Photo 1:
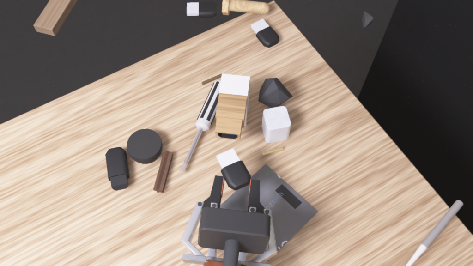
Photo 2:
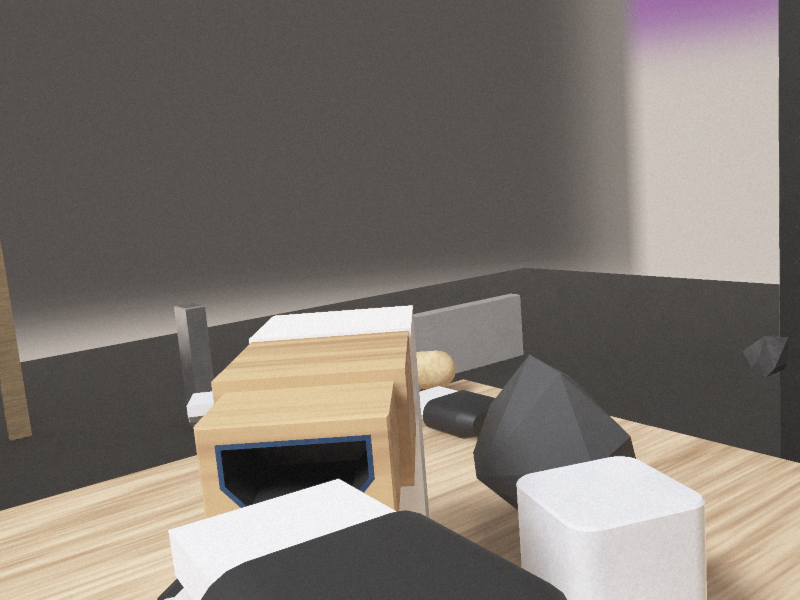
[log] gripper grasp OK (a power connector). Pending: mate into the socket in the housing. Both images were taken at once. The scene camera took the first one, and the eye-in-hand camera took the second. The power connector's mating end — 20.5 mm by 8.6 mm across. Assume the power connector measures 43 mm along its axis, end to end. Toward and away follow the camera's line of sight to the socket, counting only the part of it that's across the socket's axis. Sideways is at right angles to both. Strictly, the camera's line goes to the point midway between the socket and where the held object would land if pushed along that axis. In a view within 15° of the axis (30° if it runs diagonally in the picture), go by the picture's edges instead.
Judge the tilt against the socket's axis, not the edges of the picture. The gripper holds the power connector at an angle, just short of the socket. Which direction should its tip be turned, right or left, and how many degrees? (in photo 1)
Right, 32 degrees
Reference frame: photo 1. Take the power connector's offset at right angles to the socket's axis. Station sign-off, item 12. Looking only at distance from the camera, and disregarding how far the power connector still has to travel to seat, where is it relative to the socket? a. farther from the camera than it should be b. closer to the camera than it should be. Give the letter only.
b
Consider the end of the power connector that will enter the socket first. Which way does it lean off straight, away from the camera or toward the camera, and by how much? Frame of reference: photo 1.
Away from the camera, 6°
